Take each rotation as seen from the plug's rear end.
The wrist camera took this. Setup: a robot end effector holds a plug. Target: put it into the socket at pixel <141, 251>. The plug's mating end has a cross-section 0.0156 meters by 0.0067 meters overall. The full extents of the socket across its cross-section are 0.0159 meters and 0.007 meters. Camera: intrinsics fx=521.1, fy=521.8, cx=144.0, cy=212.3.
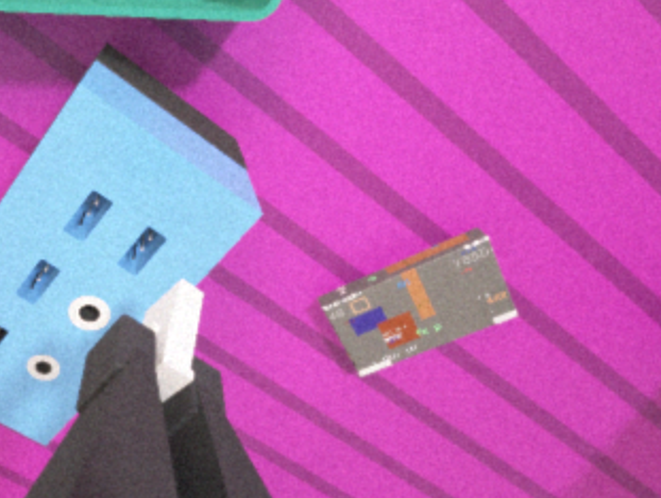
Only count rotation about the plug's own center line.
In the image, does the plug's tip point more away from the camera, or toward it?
Away
